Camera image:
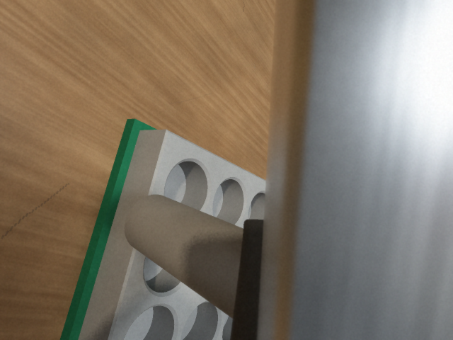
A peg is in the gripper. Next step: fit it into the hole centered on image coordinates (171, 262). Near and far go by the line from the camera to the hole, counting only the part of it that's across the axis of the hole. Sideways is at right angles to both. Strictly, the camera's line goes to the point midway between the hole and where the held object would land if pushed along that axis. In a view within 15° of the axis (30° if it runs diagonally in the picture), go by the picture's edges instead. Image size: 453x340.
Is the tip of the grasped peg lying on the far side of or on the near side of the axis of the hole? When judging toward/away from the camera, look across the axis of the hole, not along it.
near side
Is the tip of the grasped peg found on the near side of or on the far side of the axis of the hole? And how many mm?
near side, 27.6 mm
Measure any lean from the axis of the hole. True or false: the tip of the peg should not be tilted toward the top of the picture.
True
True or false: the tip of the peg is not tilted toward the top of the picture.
False
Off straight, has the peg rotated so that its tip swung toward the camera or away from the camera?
Away from the camera
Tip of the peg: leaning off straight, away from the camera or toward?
Away
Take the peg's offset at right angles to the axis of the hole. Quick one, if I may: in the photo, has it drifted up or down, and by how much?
Up, 14.7 mm
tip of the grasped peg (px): (151, 222)
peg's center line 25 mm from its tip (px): (184, 240)
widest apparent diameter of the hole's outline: 65 px
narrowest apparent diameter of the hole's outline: 44 px
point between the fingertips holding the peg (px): (262, 278)
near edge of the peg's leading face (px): (128, 213)
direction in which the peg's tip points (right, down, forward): [-0.70, -0.16, 0.70]
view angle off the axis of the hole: 45 deg
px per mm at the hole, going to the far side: 1.4
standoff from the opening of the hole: 7.0 mm
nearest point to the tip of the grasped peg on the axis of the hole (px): (180, 265)
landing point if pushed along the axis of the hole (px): (142, 220)
